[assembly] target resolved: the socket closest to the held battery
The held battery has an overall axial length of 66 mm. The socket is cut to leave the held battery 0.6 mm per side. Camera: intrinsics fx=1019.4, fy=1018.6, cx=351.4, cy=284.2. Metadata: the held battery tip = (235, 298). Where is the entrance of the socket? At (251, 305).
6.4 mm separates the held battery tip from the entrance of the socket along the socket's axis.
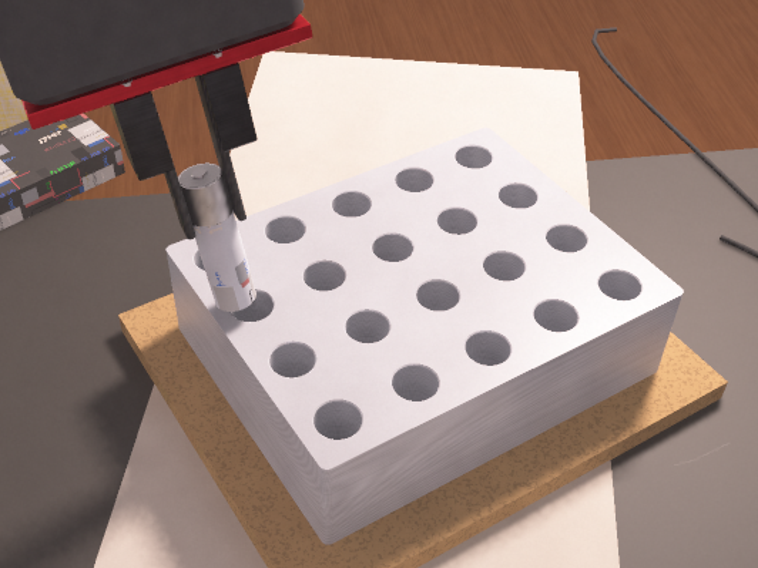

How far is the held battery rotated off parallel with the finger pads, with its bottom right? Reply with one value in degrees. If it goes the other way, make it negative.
0

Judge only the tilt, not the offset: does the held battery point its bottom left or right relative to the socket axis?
right

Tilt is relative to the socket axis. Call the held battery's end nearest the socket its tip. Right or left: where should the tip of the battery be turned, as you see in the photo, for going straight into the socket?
left

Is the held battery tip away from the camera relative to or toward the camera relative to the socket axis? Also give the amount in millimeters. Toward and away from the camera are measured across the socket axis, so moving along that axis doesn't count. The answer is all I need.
toward, 1.2 mm

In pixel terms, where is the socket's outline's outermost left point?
(229, 307)

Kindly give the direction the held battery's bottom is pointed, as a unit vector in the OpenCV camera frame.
[0.15, 0.76, 0.63]

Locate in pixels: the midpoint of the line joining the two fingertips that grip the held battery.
(213, 221)

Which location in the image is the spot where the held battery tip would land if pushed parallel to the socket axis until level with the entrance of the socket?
(236, 308)

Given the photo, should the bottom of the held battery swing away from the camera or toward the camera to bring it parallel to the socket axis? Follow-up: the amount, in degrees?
away, 6°

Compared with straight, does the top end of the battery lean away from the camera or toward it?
away

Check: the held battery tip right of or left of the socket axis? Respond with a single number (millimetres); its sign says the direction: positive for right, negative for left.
-6.5
